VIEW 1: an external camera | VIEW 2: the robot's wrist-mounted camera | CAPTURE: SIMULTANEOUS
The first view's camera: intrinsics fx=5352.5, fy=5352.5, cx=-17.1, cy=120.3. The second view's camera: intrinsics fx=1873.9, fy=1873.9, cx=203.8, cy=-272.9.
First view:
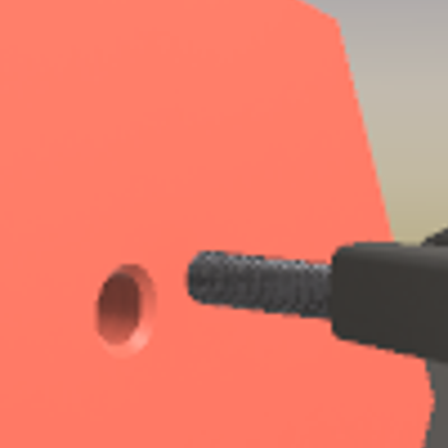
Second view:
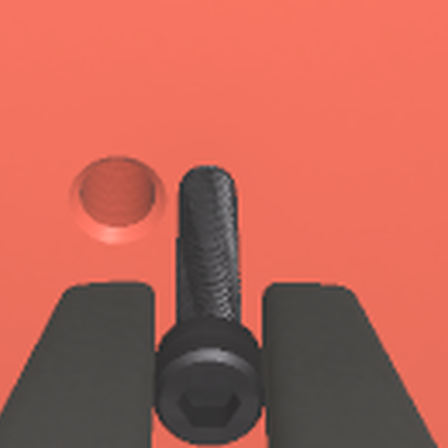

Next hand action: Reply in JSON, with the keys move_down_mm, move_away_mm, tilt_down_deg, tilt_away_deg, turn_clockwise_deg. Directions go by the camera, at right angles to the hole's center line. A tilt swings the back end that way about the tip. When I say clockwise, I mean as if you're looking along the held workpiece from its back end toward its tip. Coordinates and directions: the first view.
{"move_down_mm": 3.1, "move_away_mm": -5.5, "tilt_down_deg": 1, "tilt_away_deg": 1, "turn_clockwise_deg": 0}
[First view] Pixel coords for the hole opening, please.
(126, 310)
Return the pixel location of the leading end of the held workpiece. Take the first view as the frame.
(202, 277)
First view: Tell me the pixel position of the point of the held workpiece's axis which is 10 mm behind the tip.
(311, 289)
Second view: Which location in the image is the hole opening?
(117, 200)
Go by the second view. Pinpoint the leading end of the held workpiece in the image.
(207, 189)
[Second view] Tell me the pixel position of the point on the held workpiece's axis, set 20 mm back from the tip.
(208, 371)
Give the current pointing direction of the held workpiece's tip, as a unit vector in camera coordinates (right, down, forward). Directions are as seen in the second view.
[0.00, -0.27, 0.96]
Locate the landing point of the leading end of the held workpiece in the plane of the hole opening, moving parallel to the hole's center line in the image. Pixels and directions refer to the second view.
(206, 174)
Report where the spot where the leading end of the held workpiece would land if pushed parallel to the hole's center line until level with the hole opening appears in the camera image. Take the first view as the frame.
(181, 274)
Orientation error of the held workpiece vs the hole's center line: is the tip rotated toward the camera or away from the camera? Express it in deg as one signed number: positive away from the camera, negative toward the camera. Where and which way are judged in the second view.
+1
